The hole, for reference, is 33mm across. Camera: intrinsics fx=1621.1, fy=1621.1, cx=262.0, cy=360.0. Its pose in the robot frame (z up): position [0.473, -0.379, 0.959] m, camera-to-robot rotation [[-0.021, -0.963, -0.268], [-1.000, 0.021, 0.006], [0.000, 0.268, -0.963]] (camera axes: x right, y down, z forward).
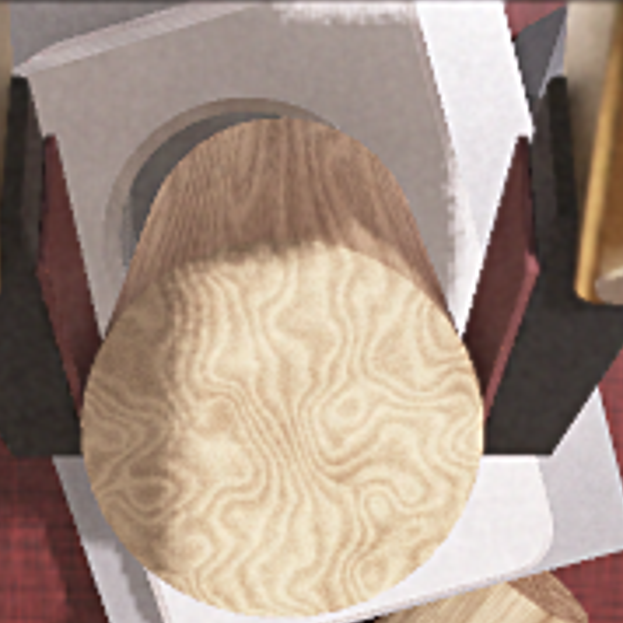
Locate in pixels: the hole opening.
[247, 243]

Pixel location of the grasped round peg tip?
[280, 254]

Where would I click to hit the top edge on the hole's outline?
[247, 113]

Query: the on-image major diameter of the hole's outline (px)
258 px

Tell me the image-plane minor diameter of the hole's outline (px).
252 px

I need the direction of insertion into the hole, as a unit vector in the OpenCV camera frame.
[0.00, -0.27, 0.96]

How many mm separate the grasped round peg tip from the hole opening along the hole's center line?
Hard to tell from nearly end-on: about 9 to 30 mm. A look from the side would settle it.

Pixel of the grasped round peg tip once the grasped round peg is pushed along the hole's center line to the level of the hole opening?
[279, 226]

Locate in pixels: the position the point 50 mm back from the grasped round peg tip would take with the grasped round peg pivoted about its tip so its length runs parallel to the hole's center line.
[286, 372]

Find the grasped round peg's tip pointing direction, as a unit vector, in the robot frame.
[0.02, -0.01, -1.00]

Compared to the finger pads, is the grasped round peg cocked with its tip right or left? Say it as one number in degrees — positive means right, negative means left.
1

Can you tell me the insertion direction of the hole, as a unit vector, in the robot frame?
[0.00, 0.00, -1.00]

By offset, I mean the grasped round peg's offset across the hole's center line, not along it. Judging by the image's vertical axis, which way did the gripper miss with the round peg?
Up

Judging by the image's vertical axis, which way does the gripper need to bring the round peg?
Down

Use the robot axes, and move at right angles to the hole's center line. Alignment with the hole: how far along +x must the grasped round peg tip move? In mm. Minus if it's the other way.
-2

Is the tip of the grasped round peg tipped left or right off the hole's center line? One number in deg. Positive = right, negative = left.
1

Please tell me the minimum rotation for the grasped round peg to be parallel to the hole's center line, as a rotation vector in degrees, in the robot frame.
[1, 1, 0]
